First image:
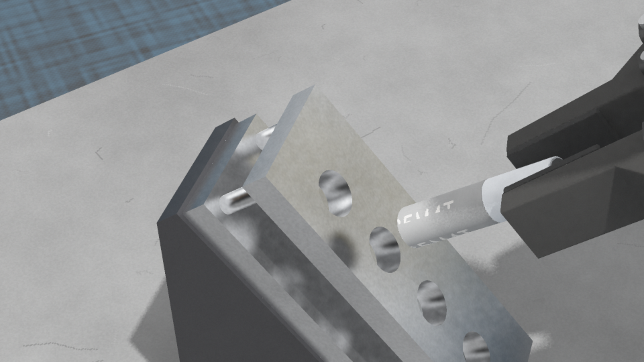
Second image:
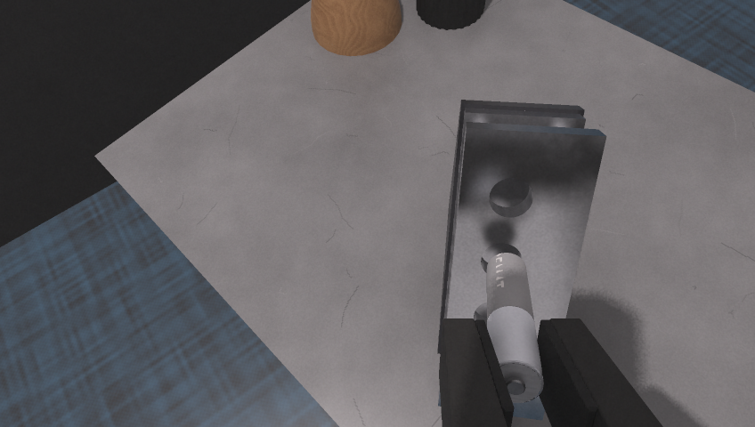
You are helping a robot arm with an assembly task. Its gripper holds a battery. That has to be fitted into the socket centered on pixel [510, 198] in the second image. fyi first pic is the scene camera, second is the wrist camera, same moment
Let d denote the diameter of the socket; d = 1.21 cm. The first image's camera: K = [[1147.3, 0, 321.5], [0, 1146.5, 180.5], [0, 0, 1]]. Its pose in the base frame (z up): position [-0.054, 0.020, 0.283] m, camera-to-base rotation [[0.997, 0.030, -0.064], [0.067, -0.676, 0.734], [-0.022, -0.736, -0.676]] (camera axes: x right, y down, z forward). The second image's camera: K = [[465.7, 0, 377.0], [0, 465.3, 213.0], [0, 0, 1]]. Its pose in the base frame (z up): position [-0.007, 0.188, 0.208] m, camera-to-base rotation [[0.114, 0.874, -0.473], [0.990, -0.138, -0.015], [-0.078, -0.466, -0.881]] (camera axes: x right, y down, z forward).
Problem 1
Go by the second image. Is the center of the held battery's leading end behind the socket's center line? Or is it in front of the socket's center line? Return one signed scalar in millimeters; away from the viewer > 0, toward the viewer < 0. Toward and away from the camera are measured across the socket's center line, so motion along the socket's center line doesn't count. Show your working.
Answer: The second image: tip at (506, 268), socket at (510, 198)
The first image: tip at (410, 227), socket at (335, 193)
Let g be the gap along the axis, d the offset away from the second image's camera, and s the offset to the right in the second image
s ≈ -5.6 mm
In the second image it looks 18.5 mm out along the axis: 0.38 g + 0.93 d + 0.05 s = 18.5
In the first image it looks 13.6 mm out along the axis: 0.79 g + 0.46 d + 0.41 s = 13.6
Solving: g = 11.0 mm, d = 15.7 mm
Answer: +15.7
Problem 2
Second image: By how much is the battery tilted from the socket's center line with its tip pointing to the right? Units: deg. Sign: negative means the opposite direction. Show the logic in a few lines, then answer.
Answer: Tip at (506, 268)
30 mm back along its center line: (511, 337)
If it were straight, that would be at (519, 337)
The difference has a component of 7.6 px to the left
At about 4.73 px/mm, that's 7.6 / 4.73 = 1.6 mm
Its rear end leans asin(1.6 / 30) = 3° that way, so its tip points to the right
Answer: +3
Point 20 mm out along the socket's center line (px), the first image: (398, 167)
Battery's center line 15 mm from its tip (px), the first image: (458, 212)
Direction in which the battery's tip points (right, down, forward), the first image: [-0.71, 0.27, 0.65]
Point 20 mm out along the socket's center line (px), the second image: (519, 227)
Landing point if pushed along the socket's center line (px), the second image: (502, 250)
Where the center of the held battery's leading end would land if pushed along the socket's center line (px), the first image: (376, 240)
